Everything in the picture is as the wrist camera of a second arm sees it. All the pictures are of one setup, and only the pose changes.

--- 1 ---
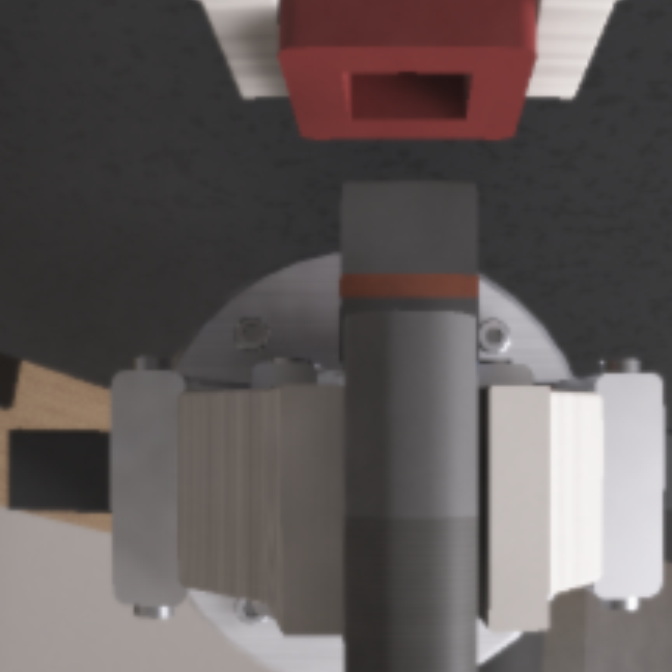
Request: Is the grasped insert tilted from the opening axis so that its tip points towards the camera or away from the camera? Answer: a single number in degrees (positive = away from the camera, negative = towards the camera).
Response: 0

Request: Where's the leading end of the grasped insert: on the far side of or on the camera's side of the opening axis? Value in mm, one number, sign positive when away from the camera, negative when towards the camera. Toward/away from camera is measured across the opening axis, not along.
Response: -3

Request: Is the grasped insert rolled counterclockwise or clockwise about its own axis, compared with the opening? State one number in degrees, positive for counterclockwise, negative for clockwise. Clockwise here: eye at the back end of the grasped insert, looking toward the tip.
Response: -1

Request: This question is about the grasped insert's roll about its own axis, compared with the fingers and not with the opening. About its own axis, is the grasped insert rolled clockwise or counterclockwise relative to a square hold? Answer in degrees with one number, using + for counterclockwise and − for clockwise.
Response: 5

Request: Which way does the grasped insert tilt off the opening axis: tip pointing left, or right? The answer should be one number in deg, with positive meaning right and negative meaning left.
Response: 0

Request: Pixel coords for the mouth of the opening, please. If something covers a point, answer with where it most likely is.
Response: (407,97)

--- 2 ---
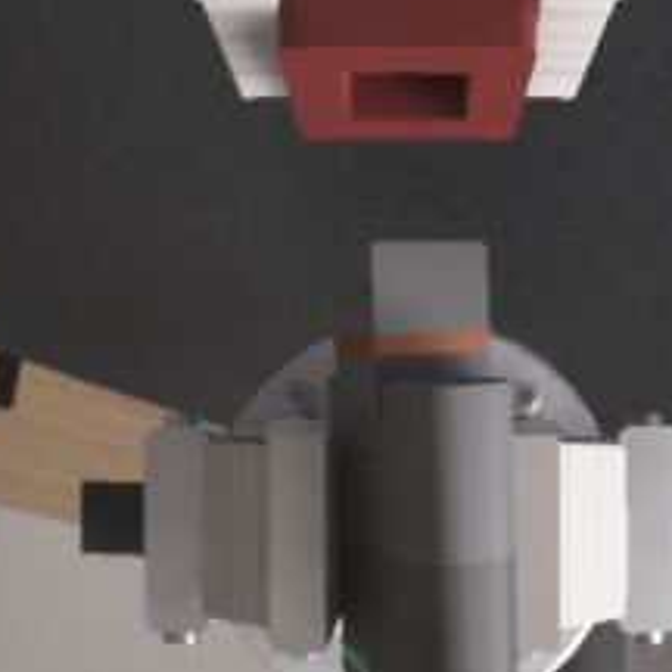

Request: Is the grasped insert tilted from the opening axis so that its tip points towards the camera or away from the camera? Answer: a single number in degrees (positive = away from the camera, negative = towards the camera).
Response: -10

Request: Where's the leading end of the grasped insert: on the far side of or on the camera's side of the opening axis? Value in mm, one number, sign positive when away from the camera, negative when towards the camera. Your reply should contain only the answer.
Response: 4

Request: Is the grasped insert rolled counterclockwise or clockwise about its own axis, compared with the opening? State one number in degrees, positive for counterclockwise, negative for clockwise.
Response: -22

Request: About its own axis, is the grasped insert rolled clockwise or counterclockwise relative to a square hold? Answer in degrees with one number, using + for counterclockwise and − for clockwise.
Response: -22

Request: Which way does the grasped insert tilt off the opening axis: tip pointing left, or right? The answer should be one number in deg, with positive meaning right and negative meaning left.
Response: -2

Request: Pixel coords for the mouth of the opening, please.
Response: (407,97)

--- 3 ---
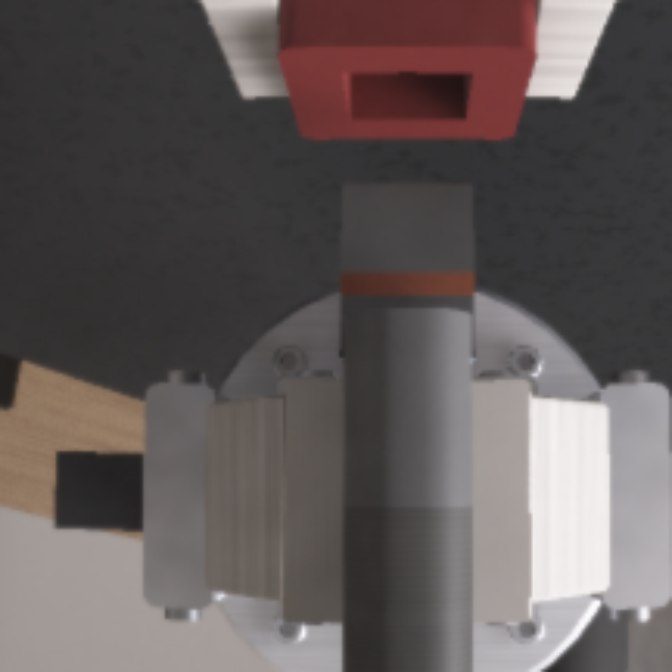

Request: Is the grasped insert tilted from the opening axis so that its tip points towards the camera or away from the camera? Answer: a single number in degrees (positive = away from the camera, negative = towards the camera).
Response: 0

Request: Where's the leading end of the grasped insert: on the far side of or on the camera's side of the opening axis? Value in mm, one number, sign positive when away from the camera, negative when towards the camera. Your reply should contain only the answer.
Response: 0

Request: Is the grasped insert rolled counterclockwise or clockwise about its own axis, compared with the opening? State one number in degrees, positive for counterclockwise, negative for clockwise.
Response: 0

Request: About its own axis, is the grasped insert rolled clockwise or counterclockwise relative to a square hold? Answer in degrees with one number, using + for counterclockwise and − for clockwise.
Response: 0

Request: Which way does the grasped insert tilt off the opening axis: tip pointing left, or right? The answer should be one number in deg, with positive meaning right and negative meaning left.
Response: 0

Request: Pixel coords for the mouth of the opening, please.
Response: (407,97)

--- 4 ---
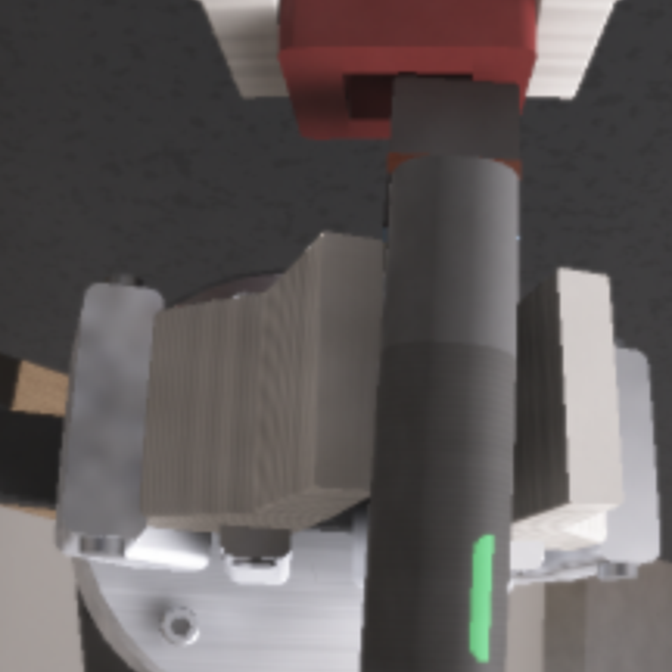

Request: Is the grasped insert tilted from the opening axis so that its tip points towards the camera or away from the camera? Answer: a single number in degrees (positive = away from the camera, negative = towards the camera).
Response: 10

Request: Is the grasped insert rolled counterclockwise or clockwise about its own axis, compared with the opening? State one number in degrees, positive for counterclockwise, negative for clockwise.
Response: 0

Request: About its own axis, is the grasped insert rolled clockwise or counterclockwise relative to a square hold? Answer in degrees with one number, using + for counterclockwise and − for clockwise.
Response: 19

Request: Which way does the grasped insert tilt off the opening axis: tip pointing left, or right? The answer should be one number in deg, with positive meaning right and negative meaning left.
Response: 3

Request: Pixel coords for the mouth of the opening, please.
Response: (407,97)

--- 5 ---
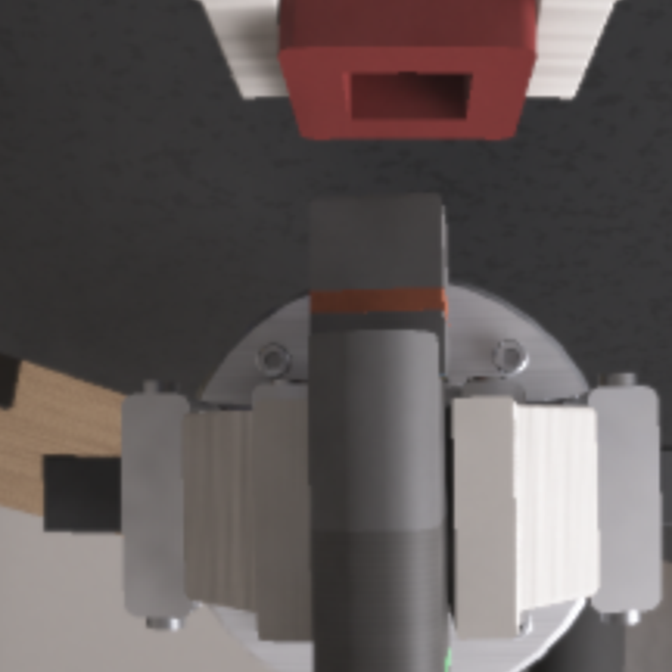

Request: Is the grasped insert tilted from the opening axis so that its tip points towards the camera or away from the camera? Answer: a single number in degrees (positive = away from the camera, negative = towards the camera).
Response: -2

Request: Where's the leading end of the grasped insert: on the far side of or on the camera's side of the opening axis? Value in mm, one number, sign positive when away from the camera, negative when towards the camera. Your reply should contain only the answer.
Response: -1

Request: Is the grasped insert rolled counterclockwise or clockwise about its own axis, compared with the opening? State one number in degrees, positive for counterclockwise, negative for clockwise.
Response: 4

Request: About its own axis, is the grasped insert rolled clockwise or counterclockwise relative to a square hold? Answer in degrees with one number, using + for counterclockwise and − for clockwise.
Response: 4

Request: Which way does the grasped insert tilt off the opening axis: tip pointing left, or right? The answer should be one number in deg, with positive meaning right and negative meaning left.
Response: -1

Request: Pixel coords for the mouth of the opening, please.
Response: (407,97)

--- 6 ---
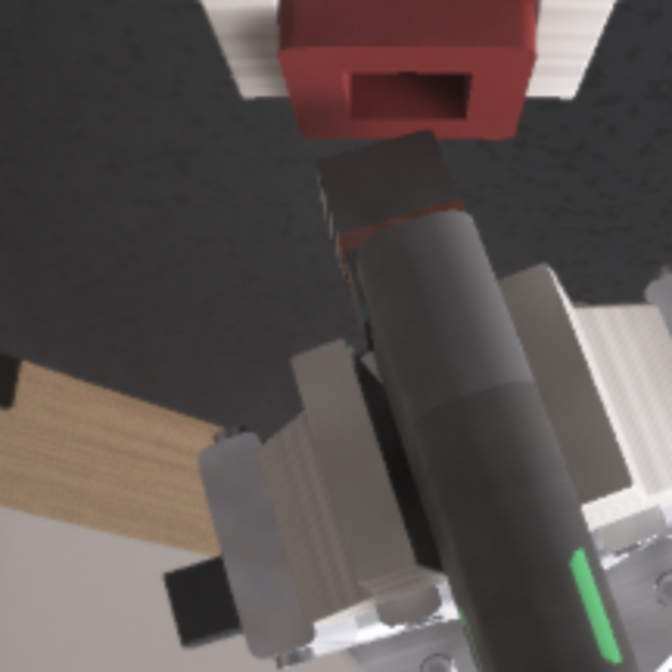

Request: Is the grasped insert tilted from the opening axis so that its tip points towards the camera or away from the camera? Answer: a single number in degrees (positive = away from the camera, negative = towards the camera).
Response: 12

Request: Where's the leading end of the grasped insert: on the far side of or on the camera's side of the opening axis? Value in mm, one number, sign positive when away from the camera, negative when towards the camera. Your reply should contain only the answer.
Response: 4

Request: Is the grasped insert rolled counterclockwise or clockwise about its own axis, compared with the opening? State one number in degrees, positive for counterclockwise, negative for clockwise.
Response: -1

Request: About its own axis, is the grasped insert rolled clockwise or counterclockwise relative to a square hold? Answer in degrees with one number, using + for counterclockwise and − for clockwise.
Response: -10

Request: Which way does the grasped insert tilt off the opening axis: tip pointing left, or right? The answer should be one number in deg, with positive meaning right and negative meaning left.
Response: -17

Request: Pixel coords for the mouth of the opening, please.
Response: (407,97)

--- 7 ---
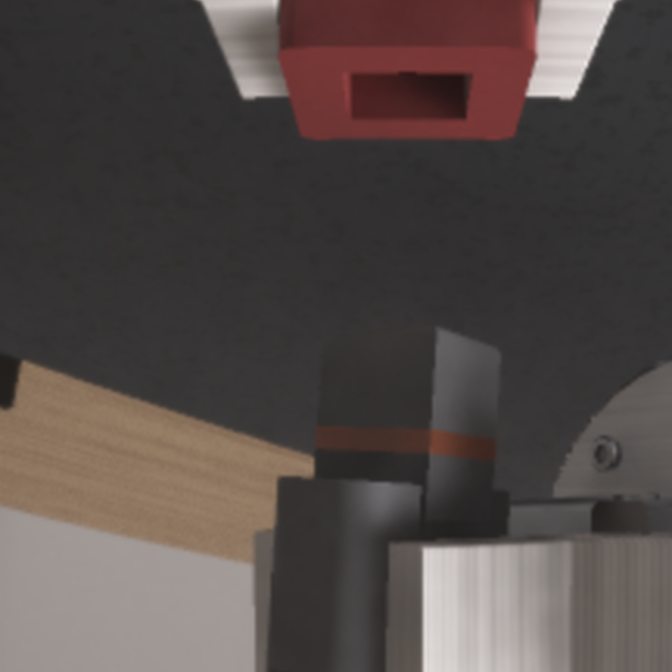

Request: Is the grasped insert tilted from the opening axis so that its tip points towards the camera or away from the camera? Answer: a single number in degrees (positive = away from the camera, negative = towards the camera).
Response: 0

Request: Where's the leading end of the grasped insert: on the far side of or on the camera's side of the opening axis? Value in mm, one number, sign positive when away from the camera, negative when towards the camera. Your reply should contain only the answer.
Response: -2

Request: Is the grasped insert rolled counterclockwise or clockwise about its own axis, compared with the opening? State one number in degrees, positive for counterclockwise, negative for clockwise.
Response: 32

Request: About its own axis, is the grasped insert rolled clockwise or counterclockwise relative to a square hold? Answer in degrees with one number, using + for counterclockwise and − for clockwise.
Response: -22

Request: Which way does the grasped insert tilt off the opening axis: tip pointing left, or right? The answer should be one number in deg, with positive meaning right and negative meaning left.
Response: 4

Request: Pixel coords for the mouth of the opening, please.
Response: (407,97)

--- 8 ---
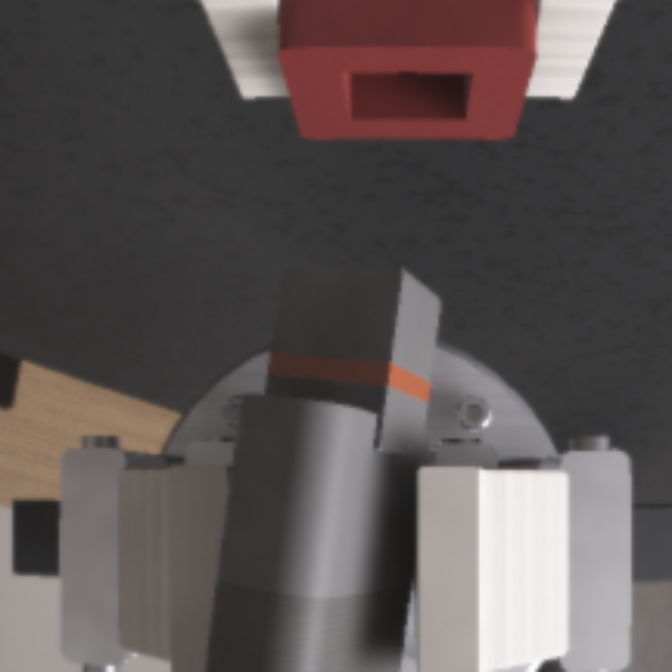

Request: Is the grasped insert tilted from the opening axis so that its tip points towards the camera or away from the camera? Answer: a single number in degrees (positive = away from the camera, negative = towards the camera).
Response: 0

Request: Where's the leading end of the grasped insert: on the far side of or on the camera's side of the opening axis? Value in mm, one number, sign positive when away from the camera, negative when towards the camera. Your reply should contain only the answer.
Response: 2

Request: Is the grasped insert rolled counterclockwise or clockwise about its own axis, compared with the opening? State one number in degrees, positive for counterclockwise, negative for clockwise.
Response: 18

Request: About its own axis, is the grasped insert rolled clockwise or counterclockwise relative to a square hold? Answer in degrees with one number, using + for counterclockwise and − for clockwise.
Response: 18

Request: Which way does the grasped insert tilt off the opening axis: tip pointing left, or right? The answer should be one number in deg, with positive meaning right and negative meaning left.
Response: 8

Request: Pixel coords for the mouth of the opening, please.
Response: (407,97)
